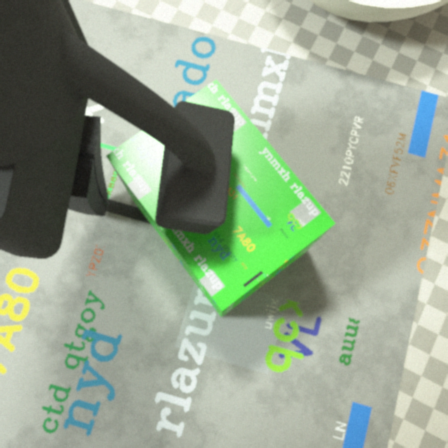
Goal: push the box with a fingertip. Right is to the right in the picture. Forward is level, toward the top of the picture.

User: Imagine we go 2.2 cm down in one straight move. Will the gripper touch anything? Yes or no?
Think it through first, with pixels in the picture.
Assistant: Path of the gripper's tip: (102, 205) to (109, 214)
Height above the table: 0.7 cm to -1.5 cm
After 0.7 cm, a finger hits the table at (109, 209).
Answer: Yes
